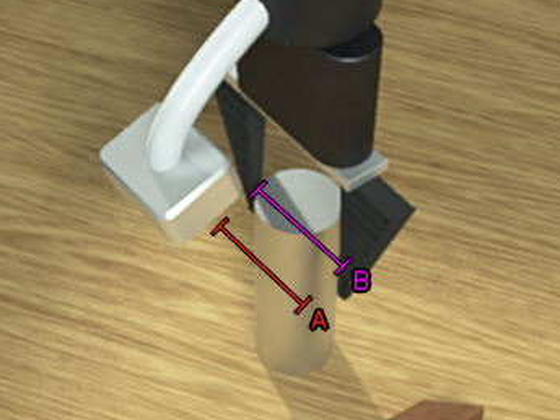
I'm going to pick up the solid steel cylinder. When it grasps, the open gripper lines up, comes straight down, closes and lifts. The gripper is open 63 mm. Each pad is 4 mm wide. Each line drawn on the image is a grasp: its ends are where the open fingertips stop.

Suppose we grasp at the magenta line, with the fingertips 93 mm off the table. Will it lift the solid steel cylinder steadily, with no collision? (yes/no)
yes
